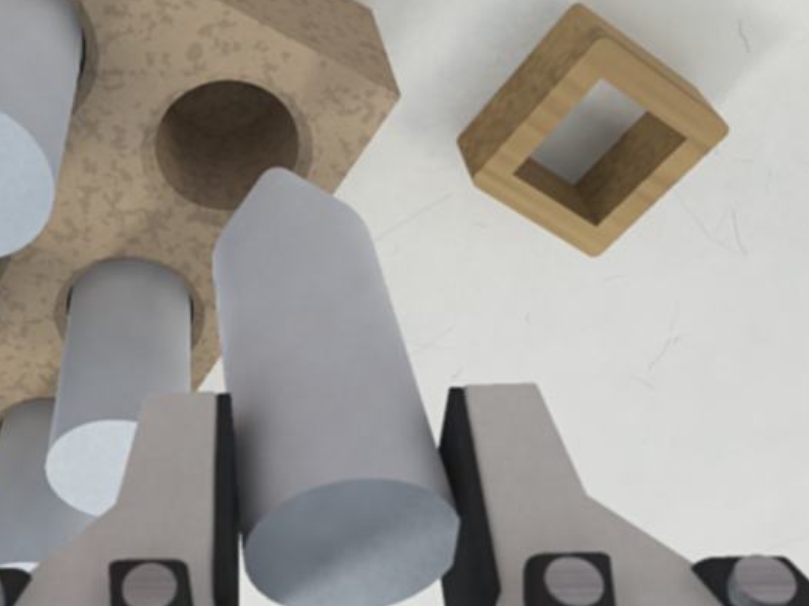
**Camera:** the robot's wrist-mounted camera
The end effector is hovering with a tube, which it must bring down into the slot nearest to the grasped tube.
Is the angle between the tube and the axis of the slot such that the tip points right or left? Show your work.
Tip at x=276, y=183
50 mm back along its center line: x=325, y=422
If it were straight, that would be at x=305, y=417
The difference has a component of 20.6 px right
At about 9.07 px/mm, that's 20.6 / 9.07 = 2.3 mm
Its back end leans asin(2.3 / 50) = 3° that way, so its tip points left
Answer: left
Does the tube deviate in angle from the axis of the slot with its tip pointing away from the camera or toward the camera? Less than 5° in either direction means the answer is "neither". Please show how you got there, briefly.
Tip at x=276, y=183
50 mm back along its center line: x=325, y=422
If it were straight, that would be at x=305, y=417
The difference has a component of 7.4 px away from the camera
At about 6.48 px/mm, that's 7.4 / 6.48 = 1.1 mm
Its back end leans asin(1.1 / 50) = 1° that way, so its tip points toward the camera
Answer: neither
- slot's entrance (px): x=227, y=154
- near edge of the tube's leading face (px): x=275, y=167
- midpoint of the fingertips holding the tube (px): x=335, y=448
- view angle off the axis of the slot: 29°
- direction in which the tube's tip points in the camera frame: [-0.06, -0.68, 0.73]
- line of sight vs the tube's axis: 32°
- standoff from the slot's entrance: 10.8 mm
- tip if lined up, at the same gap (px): x=229, y=190
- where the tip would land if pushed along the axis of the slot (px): x=272, y=147
